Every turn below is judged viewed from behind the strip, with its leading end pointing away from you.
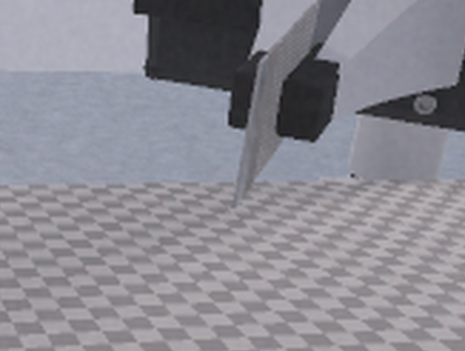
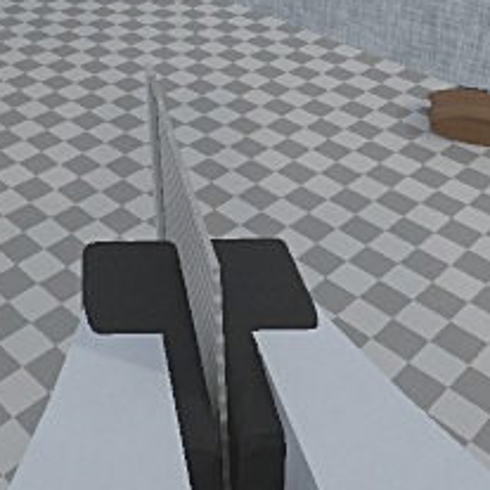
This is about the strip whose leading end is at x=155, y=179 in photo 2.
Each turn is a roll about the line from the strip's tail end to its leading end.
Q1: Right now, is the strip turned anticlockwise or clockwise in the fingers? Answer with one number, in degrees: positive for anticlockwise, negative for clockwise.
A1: +3
